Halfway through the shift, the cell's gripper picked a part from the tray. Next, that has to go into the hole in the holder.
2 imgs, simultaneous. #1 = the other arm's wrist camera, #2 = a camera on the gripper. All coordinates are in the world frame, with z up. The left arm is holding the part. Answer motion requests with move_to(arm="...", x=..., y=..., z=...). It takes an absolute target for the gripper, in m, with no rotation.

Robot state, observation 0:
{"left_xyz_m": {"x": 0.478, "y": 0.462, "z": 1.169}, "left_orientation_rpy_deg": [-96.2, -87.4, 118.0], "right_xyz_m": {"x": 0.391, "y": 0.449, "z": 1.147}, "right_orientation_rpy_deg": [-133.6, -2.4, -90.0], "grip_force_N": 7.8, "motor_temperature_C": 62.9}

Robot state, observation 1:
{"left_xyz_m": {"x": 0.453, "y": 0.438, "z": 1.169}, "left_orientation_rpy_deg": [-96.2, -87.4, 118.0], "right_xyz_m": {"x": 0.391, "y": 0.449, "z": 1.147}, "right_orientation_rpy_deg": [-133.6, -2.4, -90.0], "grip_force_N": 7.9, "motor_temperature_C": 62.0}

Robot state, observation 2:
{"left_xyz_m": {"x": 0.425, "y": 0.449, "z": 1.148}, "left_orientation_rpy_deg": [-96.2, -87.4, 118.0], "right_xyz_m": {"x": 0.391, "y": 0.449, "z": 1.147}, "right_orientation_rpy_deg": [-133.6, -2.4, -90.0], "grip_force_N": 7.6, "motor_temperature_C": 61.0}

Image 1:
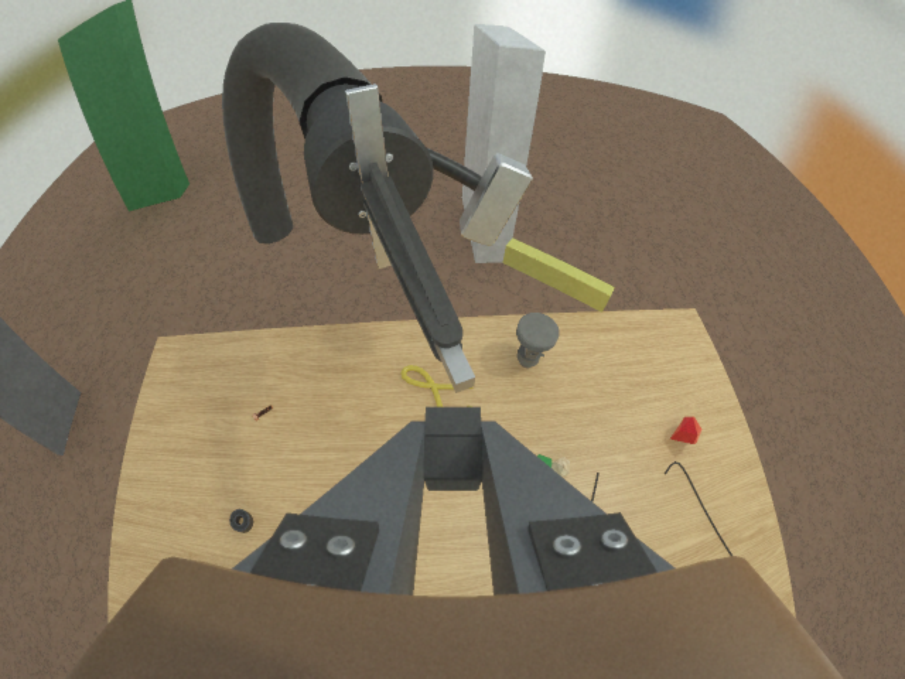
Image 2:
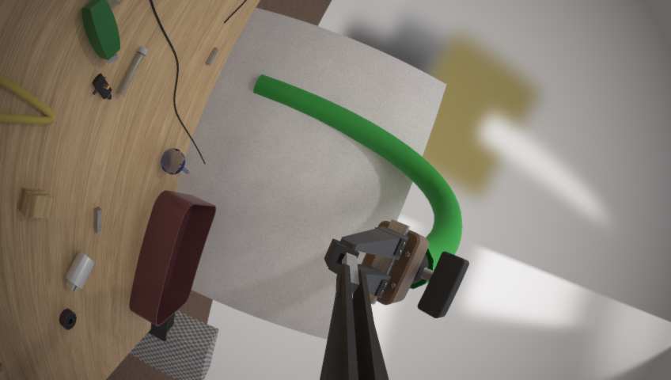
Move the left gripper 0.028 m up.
move_to(arm="left", x=0.425, y=0.449, z=1.176)
